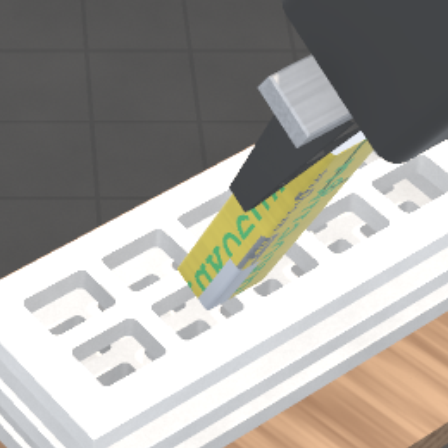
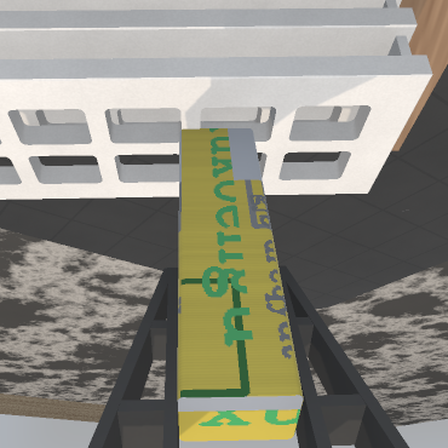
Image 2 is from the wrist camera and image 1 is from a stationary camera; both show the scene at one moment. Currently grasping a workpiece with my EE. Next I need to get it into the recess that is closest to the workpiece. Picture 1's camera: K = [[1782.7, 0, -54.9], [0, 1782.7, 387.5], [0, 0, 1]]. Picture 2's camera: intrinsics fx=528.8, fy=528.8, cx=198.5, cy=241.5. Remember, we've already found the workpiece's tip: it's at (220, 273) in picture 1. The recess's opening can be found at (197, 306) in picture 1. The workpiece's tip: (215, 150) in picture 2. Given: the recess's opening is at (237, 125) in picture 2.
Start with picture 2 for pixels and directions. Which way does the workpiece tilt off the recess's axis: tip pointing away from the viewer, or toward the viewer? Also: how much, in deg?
20° away
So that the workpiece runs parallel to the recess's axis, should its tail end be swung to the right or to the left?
left
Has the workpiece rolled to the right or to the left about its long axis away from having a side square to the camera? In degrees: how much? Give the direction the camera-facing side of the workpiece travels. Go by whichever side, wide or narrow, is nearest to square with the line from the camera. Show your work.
Across its tip, its midline runs from (180, 151) to (251, 150)
Square to the camera, that would run from (180, 154) to (251, 147)
So it's rolled about 6° to the right
Answer: 6° right
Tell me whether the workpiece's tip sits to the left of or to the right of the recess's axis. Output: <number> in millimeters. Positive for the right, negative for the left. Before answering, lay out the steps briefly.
Tip at (215, 150), recess at (237, 125)
Gap along the axis ≈ 9.3 mm
Pushed straight in, it lands at (214, 125)
Its miss has a component of 22.4 px to the left
Scale that way ≈ 3.38 px/mm
Offset = 22.4 / 3.38 = 6.6 mm
Answer: -6.6
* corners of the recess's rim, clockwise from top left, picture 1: (148, 306), (209, 272), (247, 307), (185, 342)
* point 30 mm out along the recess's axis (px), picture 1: (210, 229)
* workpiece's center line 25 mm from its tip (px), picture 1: (254, 231)
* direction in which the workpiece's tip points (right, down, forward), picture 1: [-0.20, 0.37, 0.90]
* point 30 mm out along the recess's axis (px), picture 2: (243, 212)
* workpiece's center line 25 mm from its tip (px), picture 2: (220, 204)
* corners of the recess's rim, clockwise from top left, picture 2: (200, 107), (277, 106), (270, 141), (200, 142)
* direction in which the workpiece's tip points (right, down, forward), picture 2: [-0.02, -0.67, 0.74]
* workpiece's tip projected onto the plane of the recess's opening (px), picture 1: (216, 296)
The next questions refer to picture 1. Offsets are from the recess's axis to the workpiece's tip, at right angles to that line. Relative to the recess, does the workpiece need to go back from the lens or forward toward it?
Forward toward the lens, 4.9 mm.
